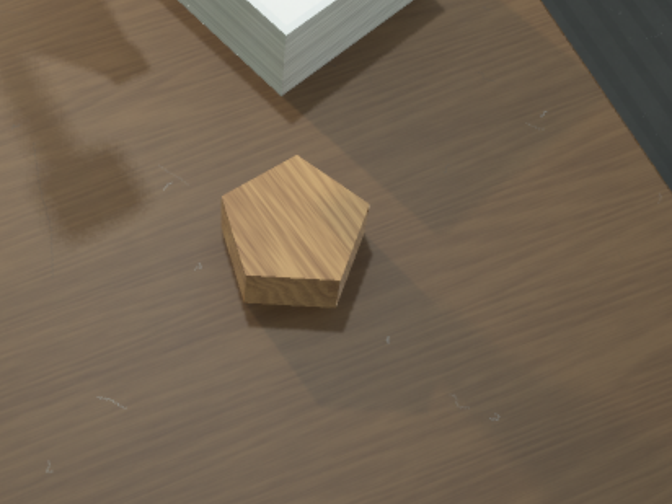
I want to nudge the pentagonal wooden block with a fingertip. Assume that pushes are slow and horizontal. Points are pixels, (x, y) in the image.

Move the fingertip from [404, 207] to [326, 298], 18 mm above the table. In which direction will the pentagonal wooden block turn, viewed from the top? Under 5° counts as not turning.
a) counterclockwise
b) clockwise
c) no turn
b
